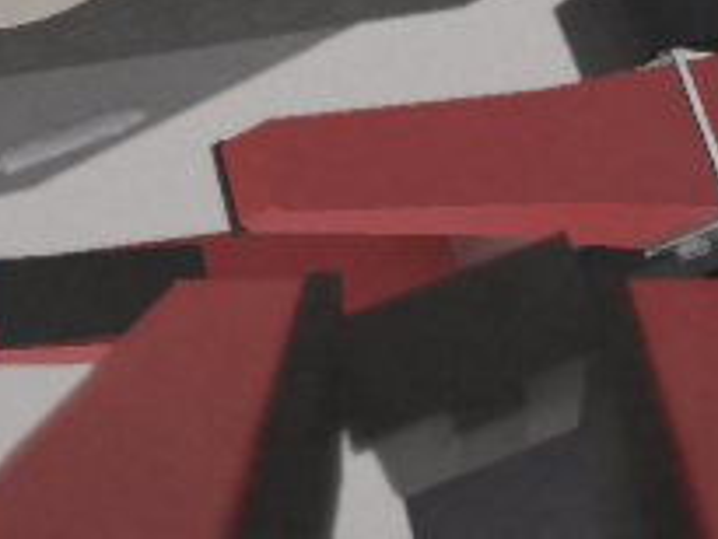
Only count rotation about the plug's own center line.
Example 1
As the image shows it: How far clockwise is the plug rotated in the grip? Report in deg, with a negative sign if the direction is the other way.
-20
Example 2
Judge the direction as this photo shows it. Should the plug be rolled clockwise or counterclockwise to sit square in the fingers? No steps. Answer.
clockwise
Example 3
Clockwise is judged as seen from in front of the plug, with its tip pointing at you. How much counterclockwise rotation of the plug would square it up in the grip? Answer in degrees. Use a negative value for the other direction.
20
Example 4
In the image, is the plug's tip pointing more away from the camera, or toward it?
away
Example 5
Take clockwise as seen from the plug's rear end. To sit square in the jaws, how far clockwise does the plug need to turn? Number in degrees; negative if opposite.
20
